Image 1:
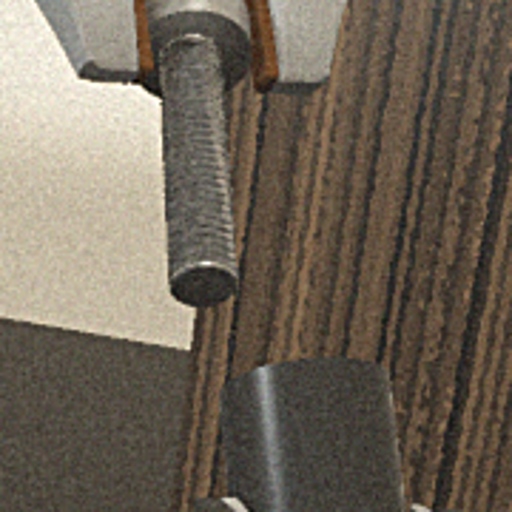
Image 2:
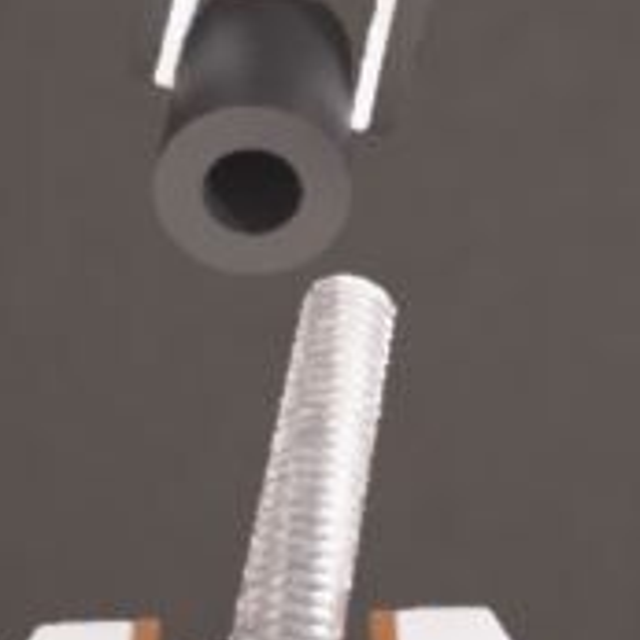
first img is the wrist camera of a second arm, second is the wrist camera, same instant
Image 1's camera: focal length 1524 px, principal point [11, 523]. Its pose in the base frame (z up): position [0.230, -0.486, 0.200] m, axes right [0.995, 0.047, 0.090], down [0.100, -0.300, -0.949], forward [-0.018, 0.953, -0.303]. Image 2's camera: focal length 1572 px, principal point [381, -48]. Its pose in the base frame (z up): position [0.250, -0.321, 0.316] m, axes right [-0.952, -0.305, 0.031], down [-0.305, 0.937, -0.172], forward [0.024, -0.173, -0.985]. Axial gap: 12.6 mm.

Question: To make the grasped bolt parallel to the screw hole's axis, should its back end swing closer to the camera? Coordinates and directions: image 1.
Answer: Yes
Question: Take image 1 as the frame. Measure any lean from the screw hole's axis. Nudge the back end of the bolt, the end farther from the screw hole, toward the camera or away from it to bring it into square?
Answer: Toward the camera
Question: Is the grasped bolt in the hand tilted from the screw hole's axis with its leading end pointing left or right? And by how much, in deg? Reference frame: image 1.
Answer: Left, 1°
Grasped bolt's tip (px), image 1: [203, 287]
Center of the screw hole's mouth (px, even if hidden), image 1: [303, 387]
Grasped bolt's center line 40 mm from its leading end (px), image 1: [188, 34]
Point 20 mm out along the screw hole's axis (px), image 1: [284, 219]
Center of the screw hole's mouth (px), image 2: [252, 192]
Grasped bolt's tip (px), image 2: [349, 303]
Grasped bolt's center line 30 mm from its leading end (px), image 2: [288, 626]
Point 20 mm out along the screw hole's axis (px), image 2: [237, 322]
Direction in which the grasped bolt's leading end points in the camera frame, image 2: [0.13, -0.60, 0.79]
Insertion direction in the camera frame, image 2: [-0.01, -0.39, 0.92]
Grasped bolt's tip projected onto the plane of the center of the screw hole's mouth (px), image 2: [350, 223]
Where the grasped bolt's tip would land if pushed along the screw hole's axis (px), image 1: [213, 394]
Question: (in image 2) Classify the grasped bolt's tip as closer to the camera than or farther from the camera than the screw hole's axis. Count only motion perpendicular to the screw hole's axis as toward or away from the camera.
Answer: Farther
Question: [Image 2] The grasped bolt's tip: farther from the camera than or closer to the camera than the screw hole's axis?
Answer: Farther
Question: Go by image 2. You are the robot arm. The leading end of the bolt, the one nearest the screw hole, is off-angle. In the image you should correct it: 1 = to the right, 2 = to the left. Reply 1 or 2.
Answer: 2
